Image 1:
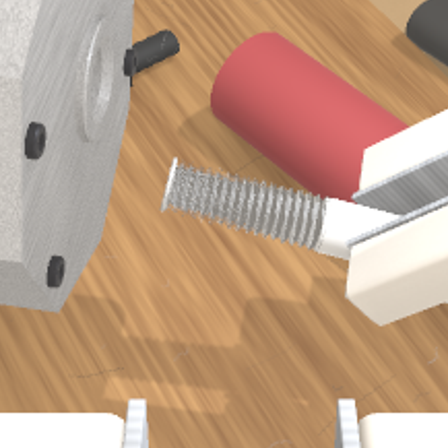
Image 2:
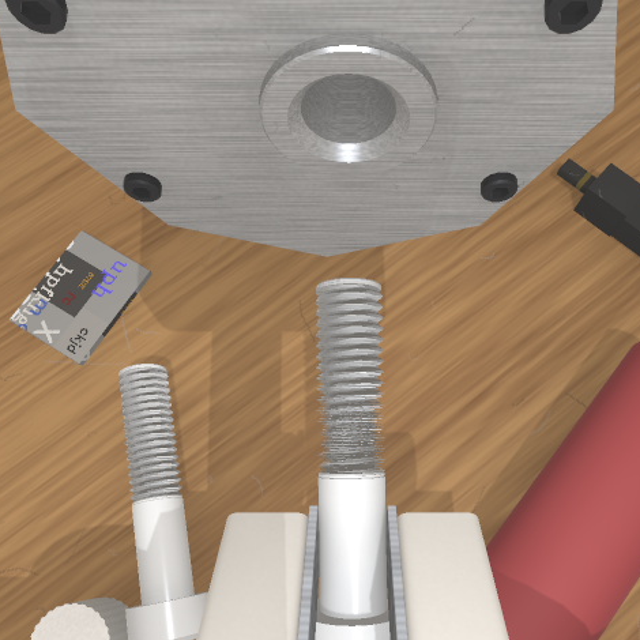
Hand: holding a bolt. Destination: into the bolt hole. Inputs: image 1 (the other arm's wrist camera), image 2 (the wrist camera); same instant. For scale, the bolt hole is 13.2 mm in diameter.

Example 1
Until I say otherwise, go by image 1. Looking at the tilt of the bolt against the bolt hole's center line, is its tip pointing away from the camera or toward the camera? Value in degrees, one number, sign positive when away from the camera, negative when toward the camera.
-9
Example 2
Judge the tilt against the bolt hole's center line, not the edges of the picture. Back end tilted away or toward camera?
away
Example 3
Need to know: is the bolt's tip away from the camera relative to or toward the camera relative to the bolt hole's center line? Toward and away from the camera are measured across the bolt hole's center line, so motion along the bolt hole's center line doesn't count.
Away
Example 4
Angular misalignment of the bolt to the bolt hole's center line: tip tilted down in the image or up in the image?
Up
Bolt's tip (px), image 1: (166,184)
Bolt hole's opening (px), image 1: (102,80)
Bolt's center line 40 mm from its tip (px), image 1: (353,232)
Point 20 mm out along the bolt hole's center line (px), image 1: (205,93)
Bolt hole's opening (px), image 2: (348,122)
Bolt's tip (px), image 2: (348,285)
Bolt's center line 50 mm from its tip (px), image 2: (353,572)
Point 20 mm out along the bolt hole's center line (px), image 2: (348,254)
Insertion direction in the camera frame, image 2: [0.00, -0.97, 0.24]
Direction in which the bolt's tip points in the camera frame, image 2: [-0.02, -1.00, 0.05]
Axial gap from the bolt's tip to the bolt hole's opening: 12 mm
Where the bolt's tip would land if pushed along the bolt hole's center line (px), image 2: (348,226)
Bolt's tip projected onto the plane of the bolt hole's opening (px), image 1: (111,176)
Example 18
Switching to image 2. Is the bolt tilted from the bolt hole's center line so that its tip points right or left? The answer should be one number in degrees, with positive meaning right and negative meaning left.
-1
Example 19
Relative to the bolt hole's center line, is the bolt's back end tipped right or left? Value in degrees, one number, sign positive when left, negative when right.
-1
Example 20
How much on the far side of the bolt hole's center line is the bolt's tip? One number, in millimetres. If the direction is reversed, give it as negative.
26
